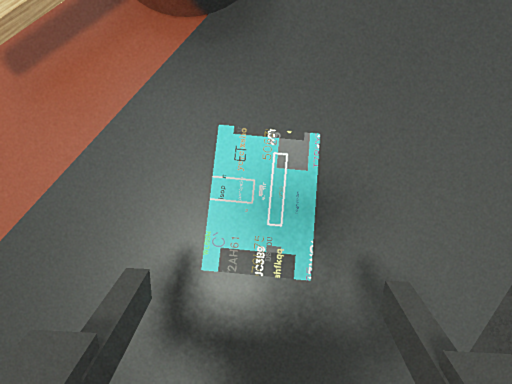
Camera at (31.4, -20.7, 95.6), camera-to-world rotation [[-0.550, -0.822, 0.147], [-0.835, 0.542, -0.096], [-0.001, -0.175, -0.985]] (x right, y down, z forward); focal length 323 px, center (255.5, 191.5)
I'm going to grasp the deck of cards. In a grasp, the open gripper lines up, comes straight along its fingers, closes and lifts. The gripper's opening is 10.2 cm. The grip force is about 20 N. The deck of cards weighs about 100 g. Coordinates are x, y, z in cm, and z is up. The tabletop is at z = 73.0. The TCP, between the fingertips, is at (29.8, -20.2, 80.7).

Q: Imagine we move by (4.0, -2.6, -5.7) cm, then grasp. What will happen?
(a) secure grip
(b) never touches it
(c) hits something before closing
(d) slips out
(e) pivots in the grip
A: a

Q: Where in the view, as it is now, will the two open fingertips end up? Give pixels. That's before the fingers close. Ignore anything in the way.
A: (183, 196) and (341, 204)
